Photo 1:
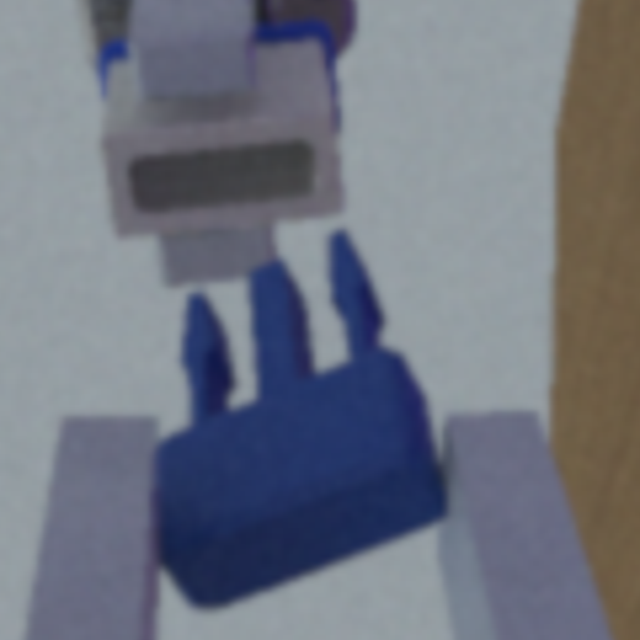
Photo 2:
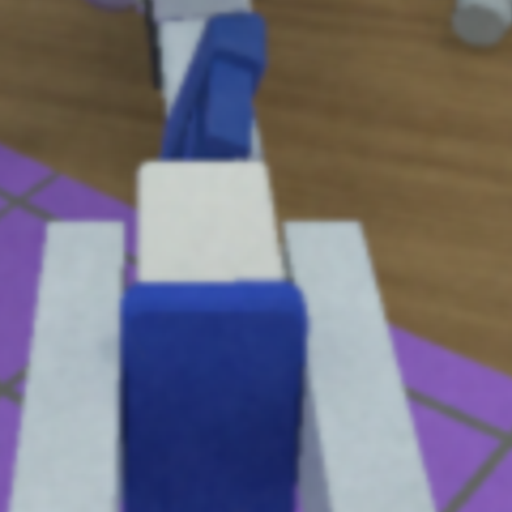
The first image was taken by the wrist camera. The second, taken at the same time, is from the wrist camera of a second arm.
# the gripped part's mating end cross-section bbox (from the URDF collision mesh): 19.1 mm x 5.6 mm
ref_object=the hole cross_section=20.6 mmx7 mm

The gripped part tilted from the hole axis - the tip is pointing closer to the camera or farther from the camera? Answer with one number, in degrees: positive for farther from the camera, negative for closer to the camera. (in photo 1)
-4
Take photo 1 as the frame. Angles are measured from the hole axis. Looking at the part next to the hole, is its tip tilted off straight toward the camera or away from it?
Its tip is tilted off toward the camera.
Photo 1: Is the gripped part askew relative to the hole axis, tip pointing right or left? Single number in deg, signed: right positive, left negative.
-1
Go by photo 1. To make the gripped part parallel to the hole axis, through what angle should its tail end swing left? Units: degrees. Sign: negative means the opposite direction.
+1
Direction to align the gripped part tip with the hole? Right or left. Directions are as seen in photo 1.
left
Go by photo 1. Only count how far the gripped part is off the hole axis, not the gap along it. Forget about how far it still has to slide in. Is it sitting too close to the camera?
No
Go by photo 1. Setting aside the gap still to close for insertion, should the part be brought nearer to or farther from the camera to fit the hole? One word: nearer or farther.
nearer
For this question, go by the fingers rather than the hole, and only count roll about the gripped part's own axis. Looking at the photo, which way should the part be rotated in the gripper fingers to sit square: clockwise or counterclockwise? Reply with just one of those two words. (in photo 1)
clockwise
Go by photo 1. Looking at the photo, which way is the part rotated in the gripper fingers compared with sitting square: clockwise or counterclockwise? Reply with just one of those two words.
counterclockwise
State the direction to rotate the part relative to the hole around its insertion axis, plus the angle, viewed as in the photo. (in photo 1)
clockwise, 20°
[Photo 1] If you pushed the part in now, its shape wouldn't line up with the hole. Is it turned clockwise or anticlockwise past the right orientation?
It's turned anticlockwise past it.
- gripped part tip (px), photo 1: (276, 283)
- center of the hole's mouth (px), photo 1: (222, 177)
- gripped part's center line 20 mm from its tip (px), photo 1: (289, 399)
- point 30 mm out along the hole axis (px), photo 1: (226, 301)
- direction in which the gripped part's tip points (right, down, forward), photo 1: [-0.06, -0.41, 0.91]
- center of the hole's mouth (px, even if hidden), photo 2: (201, 271)
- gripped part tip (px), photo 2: (205, 200)
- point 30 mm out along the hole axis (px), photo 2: (193, 145)
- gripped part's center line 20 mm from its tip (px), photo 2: (210, 130)
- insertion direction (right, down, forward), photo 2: [0.00, 0.34, -0.94]
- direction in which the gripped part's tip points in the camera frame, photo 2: [-0.07, 0.33, -0.94]
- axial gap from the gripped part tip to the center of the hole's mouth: 25 mm
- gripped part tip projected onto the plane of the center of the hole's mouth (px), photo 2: (213, 310)
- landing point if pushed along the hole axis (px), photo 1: (267, 183)
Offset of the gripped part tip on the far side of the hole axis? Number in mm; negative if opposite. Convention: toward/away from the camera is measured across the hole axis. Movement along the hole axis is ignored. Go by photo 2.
+5
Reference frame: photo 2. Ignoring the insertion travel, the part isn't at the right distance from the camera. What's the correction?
Bring it closer to the camera.
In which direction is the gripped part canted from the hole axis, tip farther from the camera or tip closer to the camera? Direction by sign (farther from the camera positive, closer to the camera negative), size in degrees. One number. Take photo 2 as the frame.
-1
